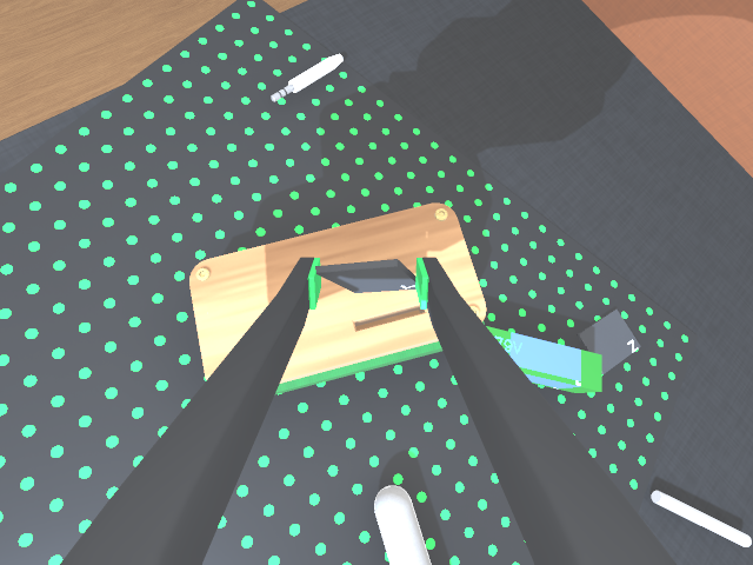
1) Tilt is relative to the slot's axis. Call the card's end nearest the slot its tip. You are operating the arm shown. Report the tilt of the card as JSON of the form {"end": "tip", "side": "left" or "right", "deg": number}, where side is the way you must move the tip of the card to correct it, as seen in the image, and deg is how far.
{"end": "tip", "side": "left", "deg": 19}
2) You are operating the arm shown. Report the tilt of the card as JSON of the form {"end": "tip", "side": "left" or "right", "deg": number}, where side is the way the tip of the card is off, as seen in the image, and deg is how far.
{"end": "tip", "side": "right", "deg": 19}
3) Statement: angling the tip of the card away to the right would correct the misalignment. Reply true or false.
false
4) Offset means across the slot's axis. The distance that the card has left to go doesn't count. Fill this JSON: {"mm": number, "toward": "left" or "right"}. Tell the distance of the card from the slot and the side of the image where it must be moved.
{"mm": 0.6, "toward": "right"}
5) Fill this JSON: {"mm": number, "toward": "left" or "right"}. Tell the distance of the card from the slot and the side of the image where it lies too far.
{"mm": 0.6, "toward": "left"}
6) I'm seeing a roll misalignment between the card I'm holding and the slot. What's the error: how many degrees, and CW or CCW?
15° CW
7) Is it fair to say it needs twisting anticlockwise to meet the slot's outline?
Yes
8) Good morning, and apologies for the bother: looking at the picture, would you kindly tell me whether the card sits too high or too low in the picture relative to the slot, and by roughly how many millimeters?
Too high, by 9.0 mm
